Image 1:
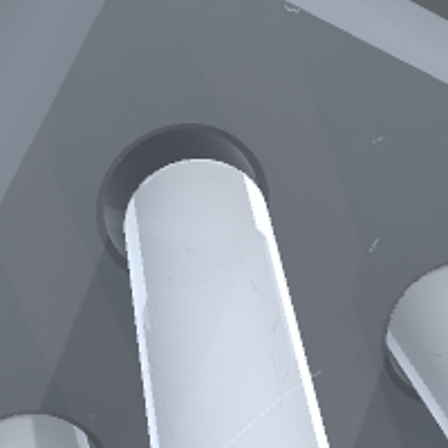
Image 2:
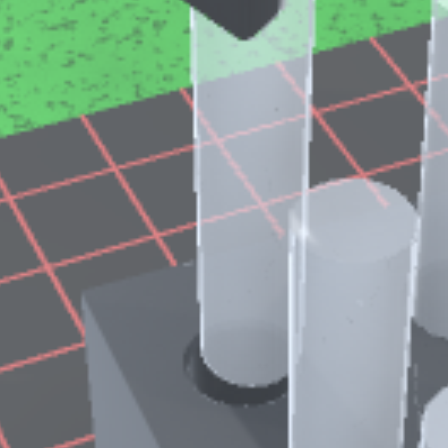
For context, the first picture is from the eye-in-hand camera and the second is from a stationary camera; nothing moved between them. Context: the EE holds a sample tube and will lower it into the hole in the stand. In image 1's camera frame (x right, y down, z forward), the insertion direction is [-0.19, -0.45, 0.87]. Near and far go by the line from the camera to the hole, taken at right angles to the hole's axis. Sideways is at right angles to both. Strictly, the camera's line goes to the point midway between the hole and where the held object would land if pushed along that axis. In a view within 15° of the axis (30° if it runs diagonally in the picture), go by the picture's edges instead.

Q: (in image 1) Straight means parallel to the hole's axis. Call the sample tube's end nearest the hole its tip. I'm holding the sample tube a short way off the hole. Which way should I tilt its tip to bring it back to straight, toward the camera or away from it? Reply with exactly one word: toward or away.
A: away
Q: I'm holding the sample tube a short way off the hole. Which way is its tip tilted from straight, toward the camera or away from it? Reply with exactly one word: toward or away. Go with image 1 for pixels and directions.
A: toward
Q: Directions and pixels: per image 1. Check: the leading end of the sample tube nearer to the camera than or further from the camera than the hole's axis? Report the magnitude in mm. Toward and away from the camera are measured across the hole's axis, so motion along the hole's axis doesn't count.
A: further, 0.9 mm
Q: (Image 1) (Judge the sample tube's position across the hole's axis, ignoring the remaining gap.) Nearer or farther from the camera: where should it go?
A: nearer
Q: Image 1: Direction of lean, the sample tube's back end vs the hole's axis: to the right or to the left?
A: left
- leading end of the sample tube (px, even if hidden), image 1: (195, 220)
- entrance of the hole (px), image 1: (183, 207)
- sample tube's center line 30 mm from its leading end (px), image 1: (225, 379)
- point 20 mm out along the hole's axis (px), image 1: (223, 286)
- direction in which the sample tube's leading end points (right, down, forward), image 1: [-0.09, -0.54, 0.84]
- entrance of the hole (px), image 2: (244, 361)
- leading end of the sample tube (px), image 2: (251, 349)
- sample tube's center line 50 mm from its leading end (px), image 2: (252, 102)
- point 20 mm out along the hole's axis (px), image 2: (243, 257)
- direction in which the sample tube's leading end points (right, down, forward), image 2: [-0.03, 0.62, 0.79]
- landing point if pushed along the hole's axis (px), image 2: (251, 360)
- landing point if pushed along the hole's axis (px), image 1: (191, 212)
